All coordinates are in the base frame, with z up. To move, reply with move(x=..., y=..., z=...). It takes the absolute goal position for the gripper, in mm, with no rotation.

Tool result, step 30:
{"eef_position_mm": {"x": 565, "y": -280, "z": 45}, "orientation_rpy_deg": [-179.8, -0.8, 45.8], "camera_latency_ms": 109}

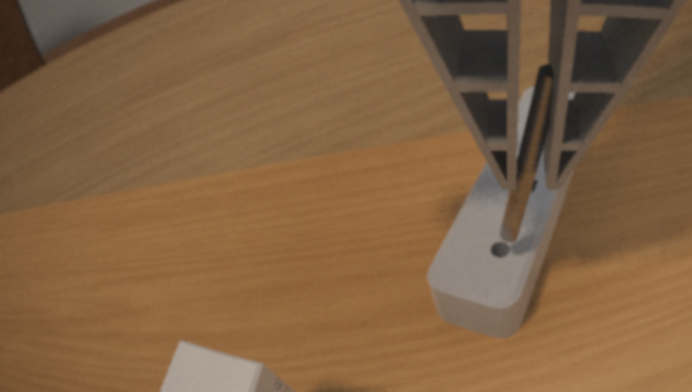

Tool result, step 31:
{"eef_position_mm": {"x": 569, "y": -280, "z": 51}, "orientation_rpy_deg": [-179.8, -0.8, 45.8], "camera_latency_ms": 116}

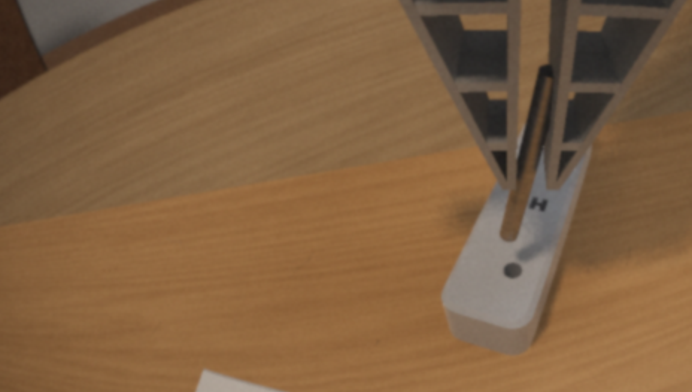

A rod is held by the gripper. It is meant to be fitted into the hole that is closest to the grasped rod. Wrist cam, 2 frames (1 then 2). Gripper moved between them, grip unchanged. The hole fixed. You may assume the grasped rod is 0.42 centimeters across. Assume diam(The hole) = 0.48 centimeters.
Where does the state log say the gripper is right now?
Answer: {"x": 569, "y": -280, "z": 51}
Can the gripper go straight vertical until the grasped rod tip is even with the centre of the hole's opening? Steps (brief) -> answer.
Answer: Now at {"x": 569, "y": -280, "z": 51}
Move by {"x": 0, "y": 0, "z": -14}
x: 569 + 0 = 569
y: -280 + 0 = -280
z: 51 - 14 = 37
Answer: move(x=569, y=-280, z=37)
